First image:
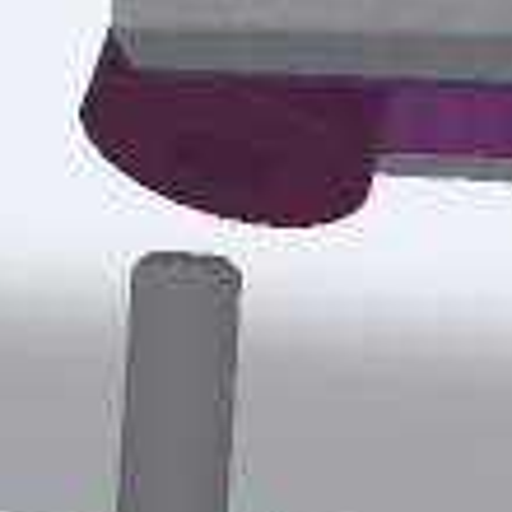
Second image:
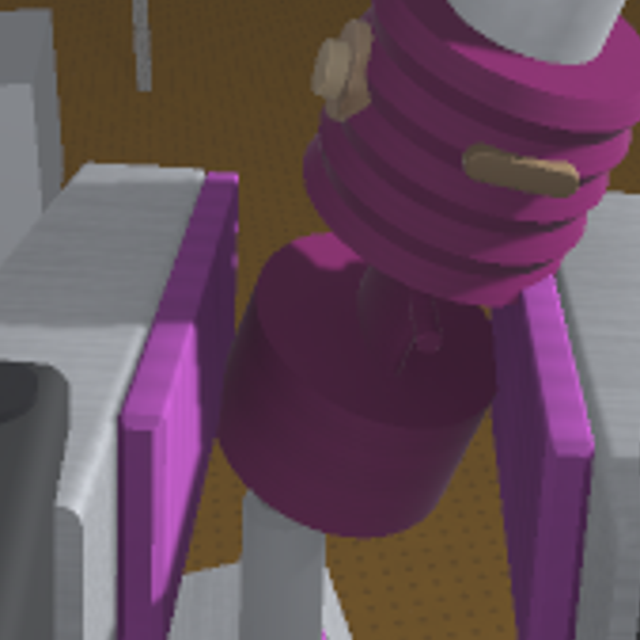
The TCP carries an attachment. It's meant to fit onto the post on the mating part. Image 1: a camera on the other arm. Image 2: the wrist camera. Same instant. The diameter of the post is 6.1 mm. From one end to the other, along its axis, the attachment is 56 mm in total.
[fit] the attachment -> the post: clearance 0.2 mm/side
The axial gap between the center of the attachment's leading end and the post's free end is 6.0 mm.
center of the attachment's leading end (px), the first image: (221, 159)
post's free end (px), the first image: (187, 256)
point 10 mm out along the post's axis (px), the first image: (198, 79)
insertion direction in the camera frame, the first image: [-0.06, 0.99, -0.11]
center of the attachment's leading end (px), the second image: (330, 432)
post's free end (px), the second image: (285, 492)
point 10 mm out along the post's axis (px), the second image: (291, 367)
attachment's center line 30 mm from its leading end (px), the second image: (490, 84)
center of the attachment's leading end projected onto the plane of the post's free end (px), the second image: (326, 507)
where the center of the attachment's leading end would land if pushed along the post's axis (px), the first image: (215, 262)
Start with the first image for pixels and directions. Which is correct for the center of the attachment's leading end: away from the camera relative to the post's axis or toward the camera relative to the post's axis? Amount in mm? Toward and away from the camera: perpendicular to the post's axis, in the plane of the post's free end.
away, 2.9 mm
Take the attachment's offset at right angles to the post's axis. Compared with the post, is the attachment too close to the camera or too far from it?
Too far
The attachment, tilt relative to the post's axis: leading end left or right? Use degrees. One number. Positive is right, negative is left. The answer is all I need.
-13
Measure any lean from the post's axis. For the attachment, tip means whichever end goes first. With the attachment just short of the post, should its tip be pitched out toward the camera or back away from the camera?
Back away from the camera
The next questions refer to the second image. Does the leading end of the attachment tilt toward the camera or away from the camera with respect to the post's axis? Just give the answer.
away
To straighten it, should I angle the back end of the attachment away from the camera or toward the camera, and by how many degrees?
Away from the camera, 13 degrees
